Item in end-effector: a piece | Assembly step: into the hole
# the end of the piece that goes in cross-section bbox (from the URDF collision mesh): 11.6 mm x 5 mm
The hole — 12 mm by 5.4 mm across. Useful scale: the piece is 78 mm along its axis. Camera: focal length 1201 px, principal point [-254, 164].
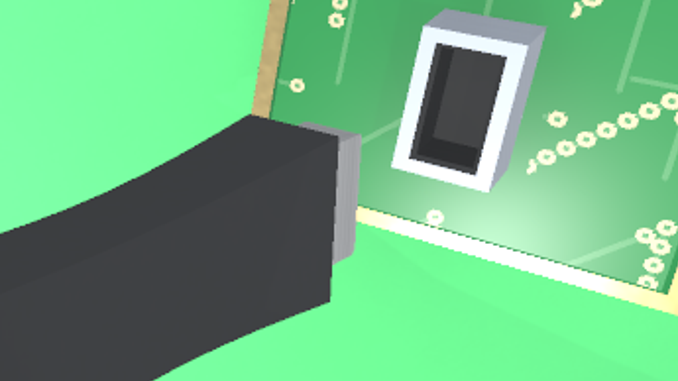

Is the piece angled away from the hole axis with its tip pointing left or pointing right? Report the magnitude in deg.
14° right
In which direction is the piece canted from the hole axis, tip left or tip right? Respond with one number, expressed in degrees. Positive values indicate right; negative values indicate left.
14
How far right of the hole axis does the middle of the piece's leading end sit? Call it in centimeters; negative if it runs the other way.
-0.30
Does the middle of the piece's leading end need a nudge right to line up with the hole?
Yes
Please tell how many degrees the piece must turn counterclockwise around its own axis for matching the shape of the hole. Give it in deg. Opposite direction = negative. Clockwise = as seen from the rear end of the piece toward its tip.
-7
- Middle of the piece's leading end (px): [333, 186]
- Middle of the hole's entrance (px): [456, 109]
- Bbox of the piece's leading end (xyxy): [306, 122, 361, 249]
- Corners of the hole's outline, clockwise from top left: [440, 48], [500, 60], [471, 170], [414, 155]
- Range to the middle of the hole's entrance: 14.2 cm
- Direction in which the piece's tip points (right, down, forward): [0.84, -0.29, 0.45]
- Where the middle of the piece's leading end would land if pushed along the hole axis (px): [423, 102]
